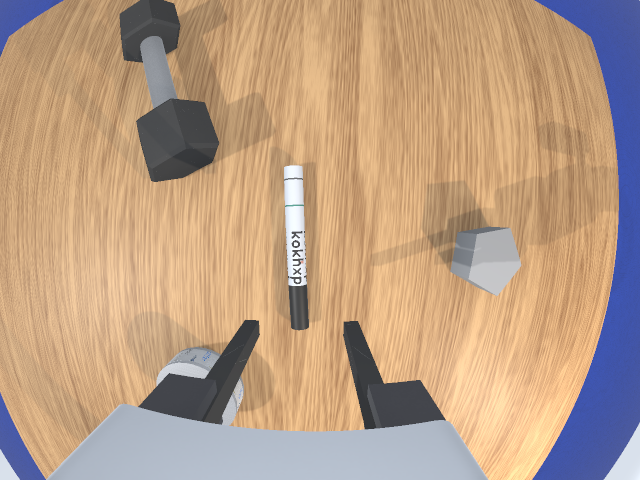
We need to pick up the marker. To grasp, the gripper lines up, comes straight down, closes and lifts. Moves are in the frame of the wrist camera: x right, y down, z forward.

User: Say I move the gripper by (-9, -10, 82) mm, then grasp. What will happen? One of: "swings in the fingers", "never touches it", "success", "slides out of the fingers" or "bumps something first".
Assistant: success
